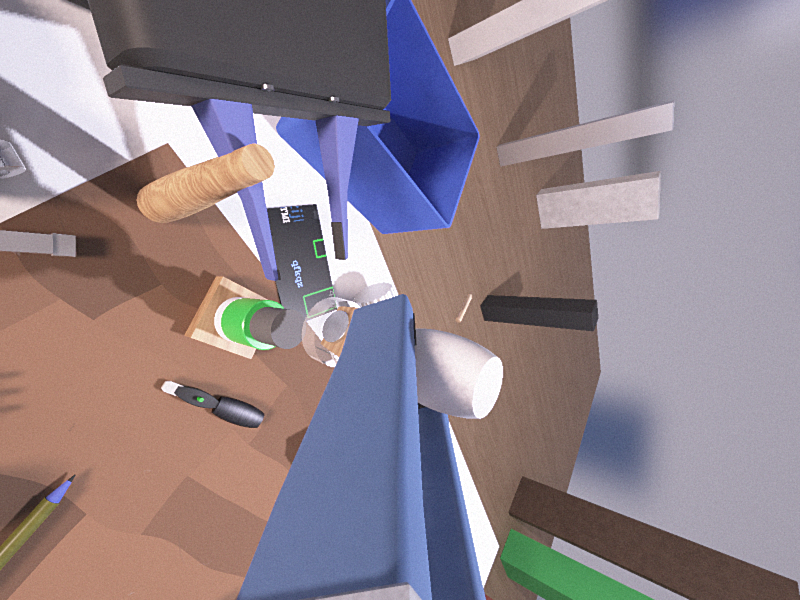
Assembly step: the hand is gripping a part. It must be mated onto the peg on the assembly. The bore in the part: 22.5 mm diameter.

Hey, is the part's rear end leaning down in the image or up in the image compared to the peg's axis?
Down
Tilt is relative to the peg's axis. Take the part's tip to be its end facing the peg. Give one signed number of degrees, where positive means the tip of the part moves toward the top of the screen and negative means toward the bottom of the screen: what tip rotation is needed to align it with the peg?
-7
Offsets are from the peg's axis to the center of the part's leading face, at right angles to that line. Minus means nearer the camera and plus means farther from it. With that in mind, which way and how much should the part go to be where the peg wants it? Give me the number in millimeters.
-3.1 mm
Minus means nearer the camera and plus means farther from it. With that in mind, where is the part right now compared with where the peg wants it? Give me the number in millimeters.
+3.1 mm
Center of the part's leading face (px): [329, 329]
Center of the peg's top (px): [289, 329]
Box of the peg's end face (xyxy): [270, 309, 306, 348]
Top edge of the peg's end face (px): [293, 309]
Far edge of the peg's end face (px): [305, 331]
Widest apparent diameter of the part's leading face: 66 px
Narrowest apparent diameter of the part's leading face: 50 px
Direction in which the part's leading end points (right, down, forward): [-0.75, -0.17, 0.64]
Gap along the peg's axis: 30.7 mm
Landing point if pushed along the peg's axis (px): [295, 323]
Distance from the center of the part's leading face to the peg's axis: 4.9 mm
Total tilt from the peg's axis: 7 degrees
